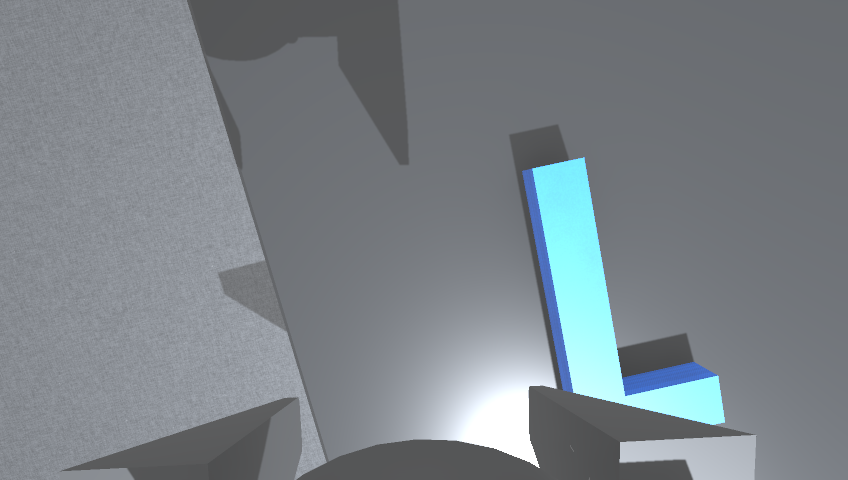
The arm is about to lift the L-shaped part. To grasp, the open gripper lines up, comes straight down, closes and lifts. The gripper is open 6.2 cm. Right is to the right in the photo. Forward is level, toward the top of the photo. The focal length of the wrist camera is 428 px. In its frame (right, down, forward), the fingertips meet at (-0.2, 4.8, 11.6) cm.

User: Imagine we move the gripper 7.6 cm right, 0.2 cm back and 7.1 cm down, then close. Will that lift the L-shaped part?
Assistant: Yes.

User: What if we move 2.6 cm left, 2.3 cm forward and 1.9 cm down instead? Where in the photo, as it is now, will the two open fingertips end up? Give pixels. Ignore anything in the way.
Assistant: (230, 320) and (432, 311)

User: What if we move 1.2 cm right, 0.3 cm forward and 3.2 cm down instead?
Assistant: (359, 366) and (537, 358)

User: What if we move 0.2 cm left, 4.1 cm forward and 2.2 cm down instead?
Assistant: (308, 259) and (506, 251)

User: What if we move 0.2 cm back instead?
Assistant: (301, 429) and (528, 417)

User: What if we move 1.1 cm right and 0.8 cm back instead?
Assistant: (341, 451) and (566, 439)

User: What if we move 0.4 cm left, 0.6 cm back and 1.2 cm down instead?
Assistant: (298, 420) and (505, 410)

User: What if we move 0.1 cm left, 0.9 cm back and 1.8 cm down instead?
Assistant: (312, 419) and (508, 409)

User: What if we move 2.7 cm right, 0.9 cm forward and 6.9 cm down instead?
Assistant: (402, 318) and (545, 312)
